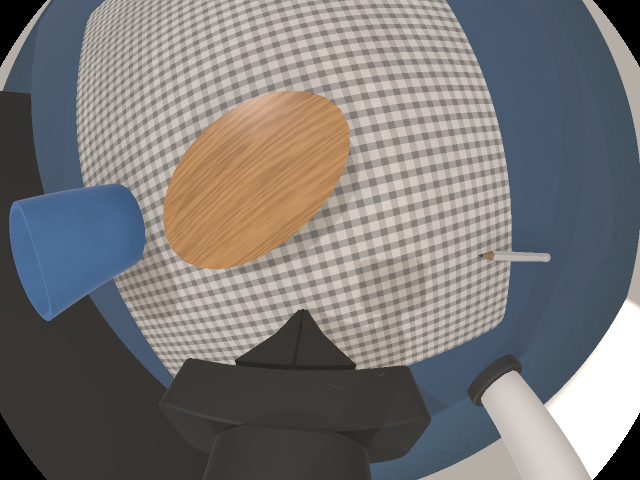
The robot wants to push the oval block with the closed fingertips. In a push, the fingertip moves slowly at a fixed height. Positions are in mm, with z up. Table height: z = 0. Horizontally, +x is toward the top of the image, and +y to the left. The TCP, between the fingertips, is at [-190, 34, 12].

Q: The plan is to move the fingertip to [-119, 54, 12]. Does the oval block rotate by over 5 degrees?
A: No.
